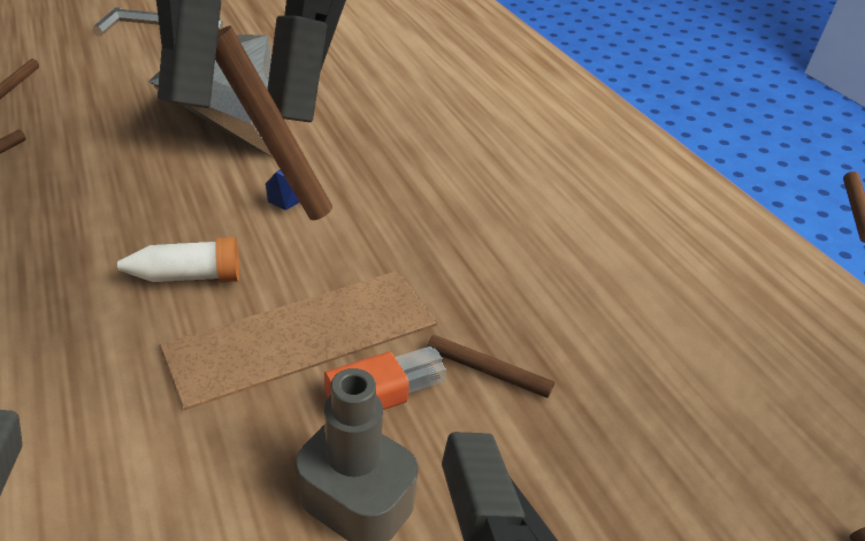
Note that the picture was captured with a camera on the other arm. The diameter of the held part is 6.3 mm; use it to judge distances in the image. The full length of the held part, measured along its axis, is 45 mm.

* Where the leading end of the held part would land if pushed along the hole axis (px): (326, 343)
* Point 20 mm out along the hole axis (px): (353, 330)
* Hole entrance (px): (353, 384)
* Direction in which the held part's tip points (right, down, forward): [0.45, 0.70, 0.55]
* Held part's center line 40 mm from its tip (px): (231, 57)
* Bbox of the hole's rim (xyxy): [340, 374, 366, 393]
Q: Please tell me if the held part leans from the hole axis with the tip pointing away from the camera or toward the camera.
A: Toward
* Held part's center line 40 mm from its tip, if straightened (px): (314, 45)
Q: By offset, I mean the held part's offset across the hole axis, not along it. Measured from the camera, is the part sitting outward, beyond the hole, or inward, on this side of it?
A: Outward
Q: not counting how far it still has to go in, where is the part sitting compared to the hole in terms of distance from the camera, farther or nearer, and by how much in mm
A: farther, 15.2 mm
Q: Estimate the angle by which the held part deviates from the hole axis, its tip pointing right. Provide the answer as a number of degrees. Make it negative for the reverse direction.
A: 25.3
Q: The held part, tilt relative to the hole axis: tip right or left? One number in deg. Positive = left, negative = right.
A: -25.3
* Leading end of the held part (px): (320, 211)
